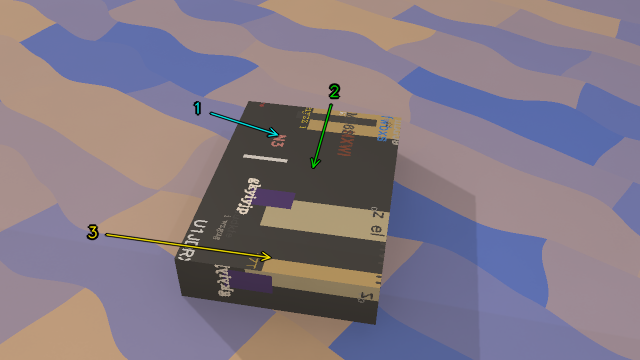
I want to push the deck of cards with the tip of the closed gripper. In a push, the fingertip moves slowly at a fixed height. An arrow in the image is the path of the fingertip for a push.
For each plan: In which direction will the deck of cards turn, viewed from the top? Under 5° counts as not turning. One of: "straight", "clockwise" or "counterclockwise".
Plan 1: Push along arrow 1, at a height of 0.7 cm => clockwise
